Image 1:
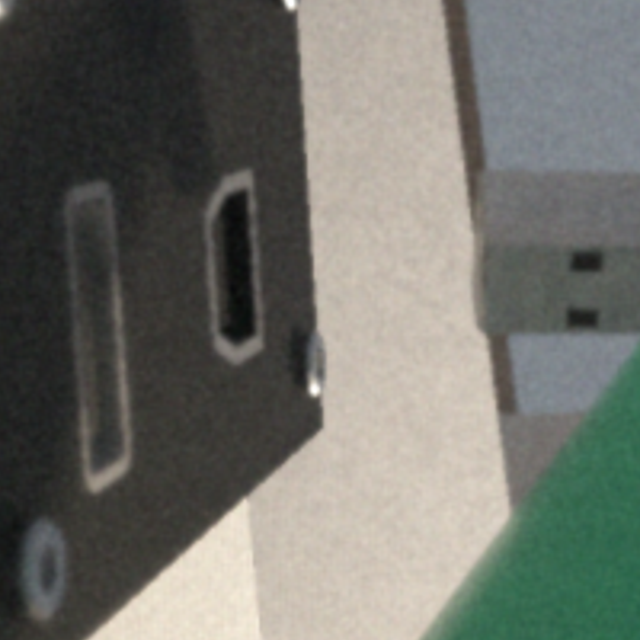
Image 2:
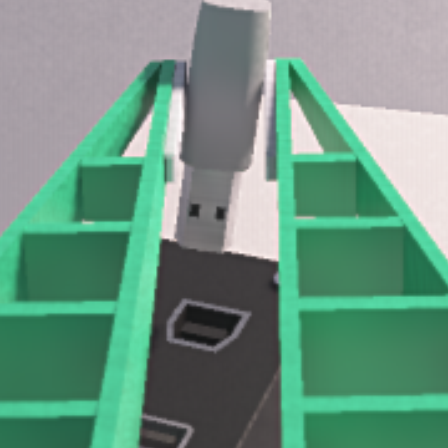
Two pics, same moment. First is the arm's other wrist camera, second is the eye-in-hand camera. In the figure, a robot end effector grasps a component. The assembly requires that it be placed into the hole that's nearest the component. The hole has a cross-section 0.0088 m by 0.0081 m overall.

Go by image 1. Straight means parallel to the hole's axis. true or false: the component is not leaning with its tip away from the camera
true
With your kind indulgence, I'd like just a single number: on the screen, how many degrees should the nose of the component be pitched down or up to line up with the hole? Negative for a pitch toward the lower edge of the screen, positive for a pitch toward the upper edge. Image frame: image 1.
-3°
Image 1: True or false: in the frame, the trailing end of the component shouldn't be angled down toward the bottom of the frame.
True
